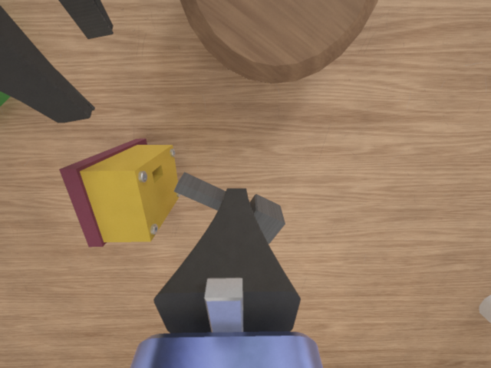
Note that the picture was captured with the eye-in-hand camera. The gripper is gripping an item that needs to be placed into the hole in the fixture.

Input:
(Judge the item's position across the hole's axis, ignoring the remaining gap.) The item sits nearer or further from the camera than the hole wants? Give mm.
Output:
Nearer, 2 mm.

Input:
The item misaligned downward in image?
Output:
Yes

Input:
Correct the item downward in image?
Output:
No

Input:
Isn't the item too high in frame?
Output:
No

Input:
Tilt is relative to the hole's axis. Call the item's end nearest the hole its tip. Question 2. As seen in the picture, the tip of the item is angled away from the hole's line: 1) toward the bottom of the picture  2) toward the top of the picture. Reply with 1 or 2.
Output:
2

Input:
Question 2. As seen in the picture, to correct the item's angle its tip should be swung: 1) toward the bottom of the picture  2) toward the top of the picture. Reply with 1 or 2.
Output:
1

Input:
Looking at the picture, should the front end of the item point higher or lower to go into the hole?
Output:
lower

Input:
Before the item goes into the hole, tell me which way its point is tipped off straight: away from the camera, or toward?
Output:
Toward

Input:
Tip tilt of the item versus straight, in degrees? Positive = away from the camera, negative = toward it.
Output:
-13.3°

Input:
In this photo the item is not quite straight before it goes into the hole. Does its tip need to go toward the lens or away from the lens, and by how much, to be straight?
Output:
Away from the lens, 13.3°
